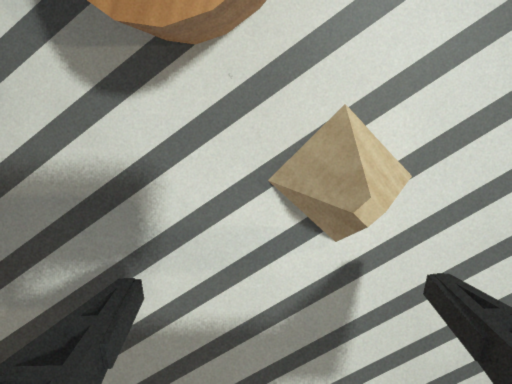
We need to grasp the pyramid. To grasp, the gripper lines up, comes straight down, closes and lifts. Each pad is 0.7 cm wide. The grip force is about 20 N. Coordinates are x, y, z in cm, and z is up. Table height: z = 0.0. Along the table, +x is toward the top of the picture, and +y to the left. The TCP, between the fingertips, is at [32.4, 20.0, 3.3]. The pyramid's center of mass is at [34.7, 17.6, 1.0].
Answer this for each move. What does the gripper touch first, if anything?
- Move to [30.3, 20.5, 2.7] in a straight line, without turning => Nothing
